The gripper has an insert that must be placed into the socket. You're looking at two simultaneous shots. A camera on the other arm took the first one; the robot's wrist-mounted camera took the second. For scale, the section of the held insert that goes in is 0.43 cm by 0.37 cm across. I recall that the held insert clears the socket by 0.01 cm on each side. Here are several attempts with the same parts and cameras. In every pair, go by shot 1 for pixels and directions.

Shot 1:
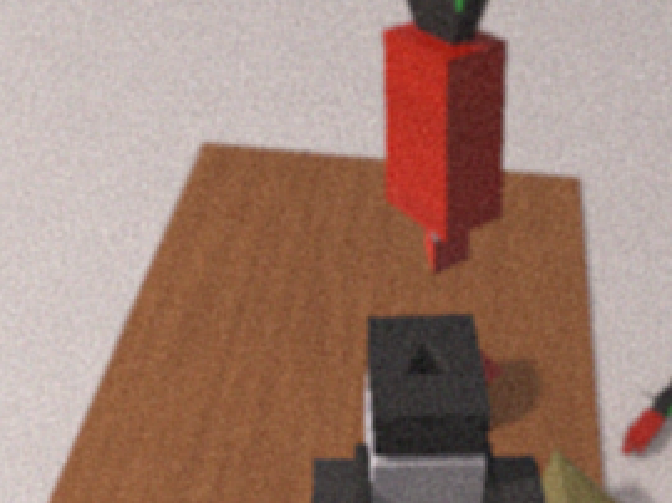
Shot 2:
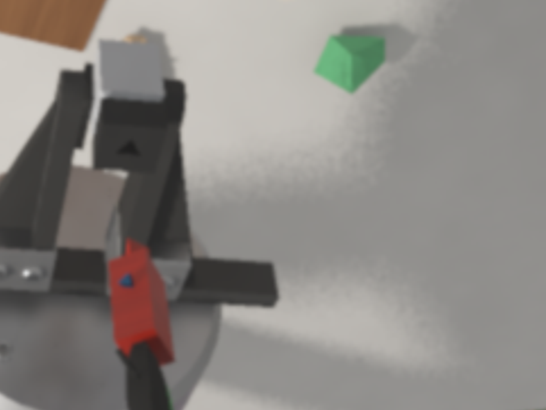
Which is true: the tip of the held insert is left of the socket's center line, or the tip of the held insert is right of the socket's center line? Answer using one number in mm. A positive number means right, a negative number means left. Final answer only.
1.0

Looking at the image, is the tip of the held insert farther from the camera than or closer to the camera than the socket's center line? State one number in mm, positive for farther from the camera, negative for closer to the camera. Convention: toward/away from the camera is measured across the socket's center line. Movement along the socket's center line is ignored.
-3.4

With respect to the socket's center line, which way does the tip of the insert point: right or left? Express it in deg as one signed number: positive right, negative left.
3
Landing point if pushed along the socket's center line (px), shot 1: (434, 391)
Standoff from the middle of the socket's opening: 18.7 mm

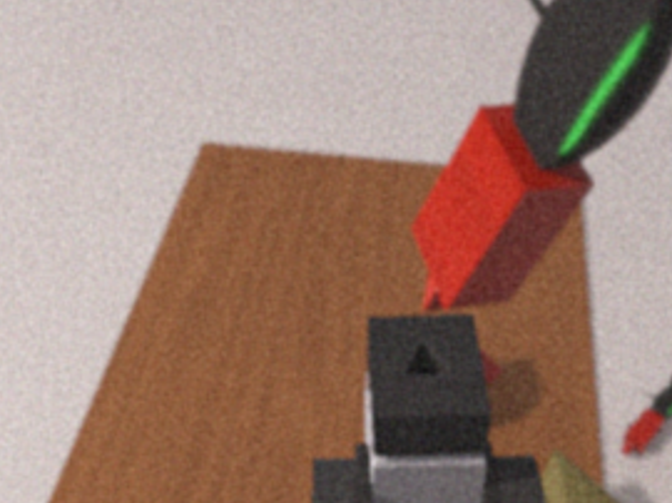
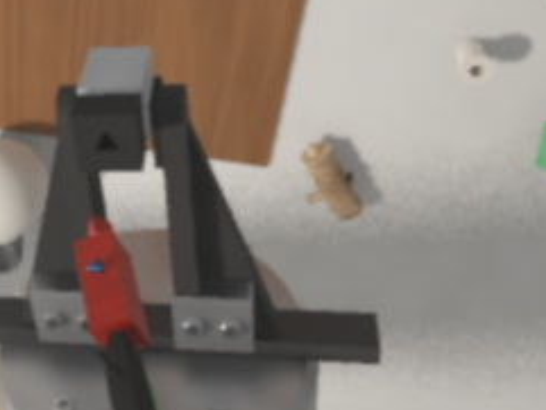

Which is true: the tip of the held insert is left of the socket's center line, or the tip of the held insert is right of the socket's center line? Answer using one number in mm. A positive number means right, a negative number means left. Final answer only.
0.7

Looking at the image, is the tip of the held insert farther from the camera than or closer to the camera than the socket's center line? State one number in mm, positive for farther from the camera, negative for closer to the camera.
-4.6

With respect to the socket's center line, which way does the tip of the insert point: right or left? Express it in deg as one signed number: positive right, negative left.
-18
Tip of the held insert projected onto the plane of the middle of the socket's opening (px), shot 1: (430, 401)
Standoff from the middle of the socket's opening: 15.2 mm

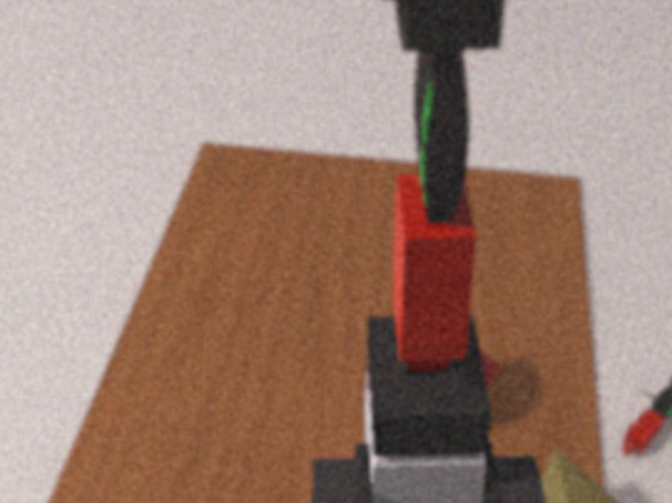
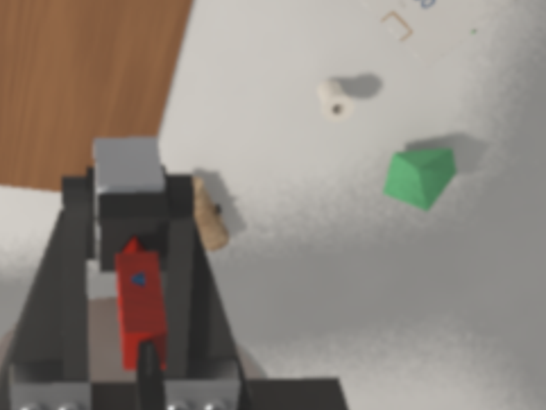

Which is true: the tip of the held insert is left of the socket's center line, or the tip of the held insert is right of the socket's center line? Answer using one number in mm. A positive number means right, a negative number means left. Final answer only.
0.0

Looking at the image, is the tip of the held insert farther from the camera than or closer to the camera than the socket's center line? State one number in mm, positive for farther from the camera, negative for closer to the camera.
-0.1

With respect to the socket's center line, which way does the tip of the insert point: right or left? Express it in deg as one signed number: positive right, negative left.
0
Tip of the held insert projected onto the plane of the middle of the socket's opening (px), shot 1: (426, 363)
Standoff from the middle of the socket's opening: 0.3 mm

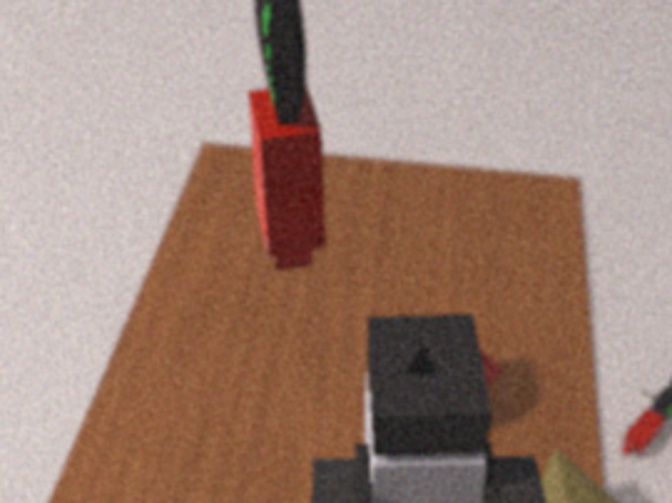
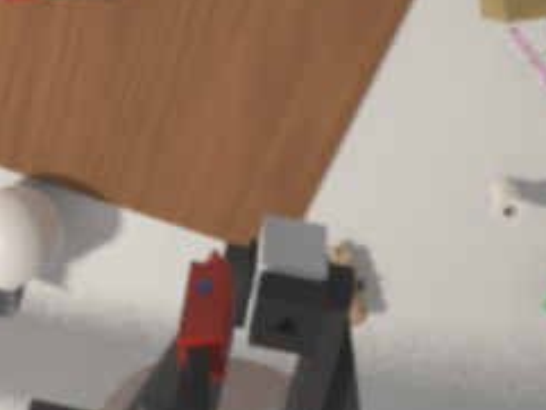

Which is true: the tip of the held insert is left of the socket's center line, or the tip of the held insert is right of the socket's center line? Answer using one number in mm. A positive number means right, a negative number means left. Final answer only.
-14.6

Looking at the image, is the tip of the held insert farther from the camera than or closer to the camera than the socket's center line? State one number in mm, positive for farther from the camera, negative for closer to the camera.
13.2

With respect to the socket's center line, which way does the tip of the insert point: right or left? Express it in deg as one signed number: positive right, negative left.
0
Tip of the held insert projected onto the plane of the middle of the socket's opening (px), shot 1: (292, 266)
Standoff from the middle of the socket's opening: 0.9 mm
